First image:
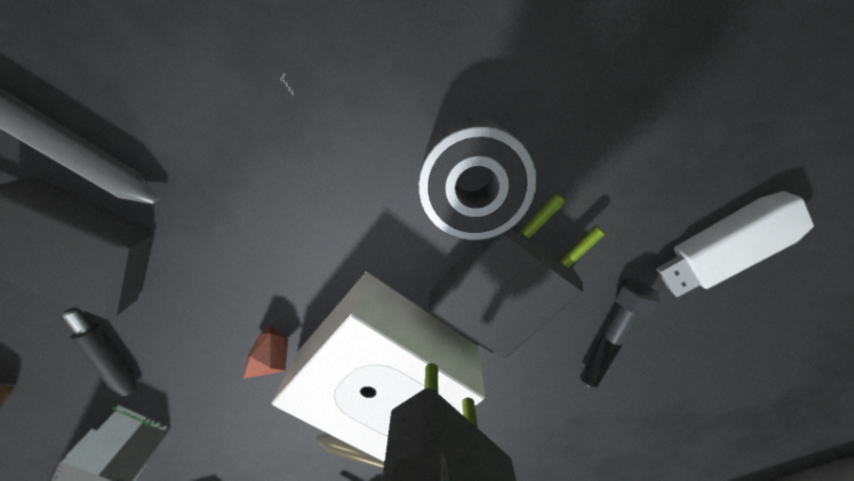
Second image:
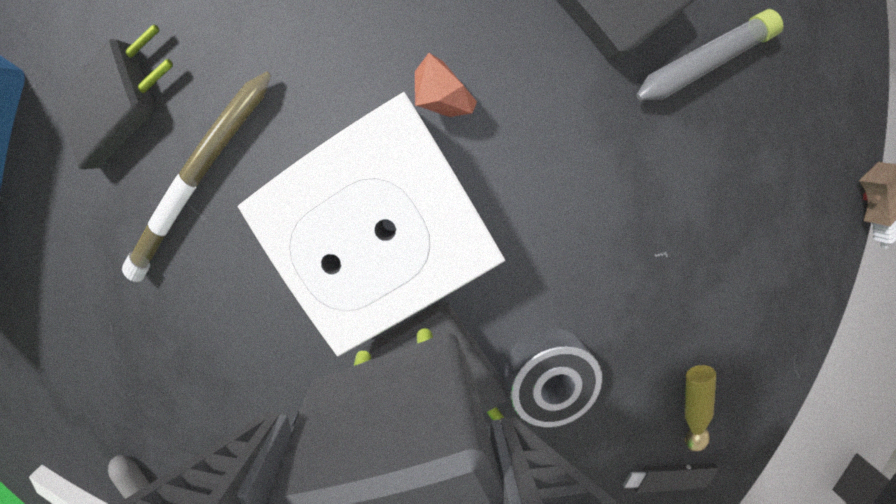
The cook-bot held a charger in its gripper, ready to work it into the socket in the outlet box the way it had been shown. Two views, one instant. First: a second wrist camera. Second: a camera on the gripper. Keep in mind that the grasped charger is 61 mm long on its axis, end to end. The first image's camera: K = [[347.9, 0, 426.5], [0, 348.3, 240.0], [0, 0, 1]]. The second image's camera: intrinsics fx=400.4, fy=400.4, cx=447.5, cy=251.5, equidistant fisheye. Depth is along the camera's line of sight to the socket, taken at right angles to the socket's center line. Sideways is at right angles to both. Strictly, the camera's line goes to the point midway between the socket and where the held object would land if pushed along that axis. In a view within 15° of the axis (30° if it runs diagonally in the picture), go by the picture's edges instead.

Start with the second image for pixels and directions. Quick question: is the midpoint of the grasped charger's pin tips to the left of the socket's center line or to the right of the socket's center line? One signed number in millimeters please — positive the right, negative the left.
20.6
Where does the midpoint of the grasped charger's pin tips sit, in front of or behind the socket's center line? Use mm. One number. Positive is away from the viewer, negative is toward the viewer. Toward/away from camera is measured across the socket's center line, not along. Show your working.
The second image: tip at [393, 346], socket at [357, 247]
The first image: tip at [450, 384], socket at [389, 403]
Let g be the gap along the axis, d the offset away from the second image's camera, and s the offset to the right in the second image
s ≈ 20.6 mm
In the second image it looks 13.9 mm out along the axis: 0.27 g + 0.91 d - 0.32 s = 13.9
In the first image it looks -8.1 mm out along the axis: 0.78 g - 0.04 d - 0.62 s = -8.1
Solving: g = 7.0 mm, d = 20.4 mm
=> 20.4
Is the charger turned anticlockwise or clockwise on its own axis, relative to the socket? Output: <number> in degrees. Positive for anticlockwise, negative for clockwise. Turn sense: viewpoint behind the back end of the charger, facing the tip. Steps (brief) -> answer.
Across its tip, its midline runs from [357, 358] to [431, 332]
Matched to the socket, that would run from [361, 364] to [428, 326]
So it's rolled about 10° clockwise
=> -10
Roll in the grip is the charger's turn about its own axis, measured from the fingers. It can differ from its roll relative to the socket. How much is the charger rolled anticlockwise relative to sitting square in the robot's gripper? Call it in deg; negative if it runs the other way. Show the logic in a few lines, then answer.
Across its tip, its midline runs from [357, 358] to [431, 332]
Square in the fingers, that would run from [353, 346] to [434, 345]
So it's rolled about 21° anticlockwise
=> 21
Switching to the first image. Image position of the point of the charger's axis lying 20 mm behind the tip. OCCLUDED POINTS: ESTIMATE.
[453, 439]
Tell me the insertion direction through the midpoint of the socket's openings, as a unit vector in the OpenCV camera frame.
[0.03, -0.44, 0.90]
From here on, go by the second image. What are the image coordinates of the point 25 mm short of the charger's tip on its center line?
[389, 395]
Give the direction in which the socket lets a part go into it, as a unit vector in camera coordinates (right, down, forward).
[-0.04, -0.21, 0.98]
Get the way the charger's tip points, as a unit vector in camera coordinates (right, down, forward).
[-0.08, -0.24, 0.97]
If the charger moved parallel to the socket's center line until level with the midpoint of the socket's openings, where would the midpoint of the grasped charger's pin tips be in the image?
[396, 336]
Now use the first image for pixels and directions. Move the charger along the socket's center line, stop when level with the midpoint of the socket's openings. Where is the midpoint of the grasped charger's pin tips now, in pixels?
[449, 368]
